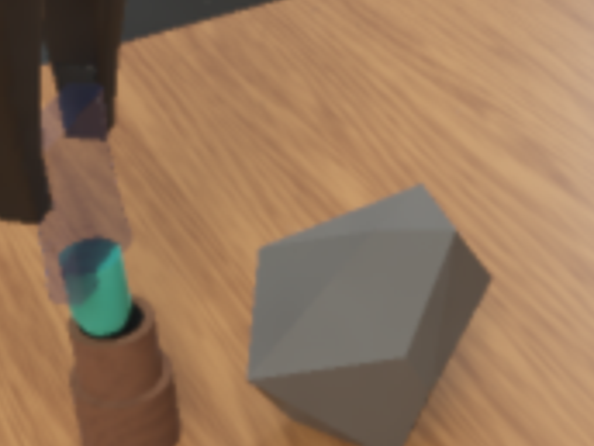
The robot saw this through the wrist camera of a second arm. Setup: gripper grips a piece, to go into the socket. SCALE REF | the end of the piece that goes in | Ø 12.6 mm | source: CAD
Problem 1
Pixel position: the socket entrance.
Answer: (111, 319)

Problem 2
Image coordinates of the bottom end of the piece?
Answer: (104, 321)

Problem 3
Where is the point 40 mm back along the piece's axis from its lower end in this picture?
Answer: (65, 152)

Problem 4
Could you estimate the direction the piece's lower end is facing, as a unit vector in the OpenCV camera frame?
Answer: [0.15, 0.79, 0.59]

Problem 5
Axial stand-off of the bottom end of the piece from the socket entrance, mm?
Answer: 1.7 mm

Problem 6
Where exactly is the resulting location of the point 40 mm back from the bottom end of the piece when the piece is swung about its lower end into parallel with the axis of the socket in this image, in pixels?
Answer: (74, 152)

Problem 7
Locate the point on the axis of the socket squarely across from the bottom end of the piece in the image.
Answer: (109, 313)

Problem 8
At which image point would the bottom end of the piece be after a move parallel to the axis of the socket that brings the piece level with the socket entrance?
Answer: (105, 327)

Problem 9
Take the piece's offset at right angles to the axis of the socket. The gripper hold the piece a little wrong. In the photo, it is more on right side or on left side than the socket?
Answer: Left side

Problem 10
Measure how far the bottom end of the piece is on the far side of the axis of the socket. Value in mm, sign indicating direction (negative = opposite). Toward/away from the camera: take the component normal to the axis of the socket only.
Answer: -2.4

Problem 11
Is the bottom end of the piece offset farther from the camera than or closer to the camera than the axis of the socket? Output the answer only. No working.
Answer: Closer

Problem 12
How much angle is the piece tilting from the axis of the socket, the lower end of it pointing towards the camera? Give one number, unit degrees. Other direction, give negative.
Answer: 1

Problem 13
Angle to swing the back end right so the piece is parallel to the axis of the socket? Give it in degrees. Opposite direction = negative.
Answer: 2

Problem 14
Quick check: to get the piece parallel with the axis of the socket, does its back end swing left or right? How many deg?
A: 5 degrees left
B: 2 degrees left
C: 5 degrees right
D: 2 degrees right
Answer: D
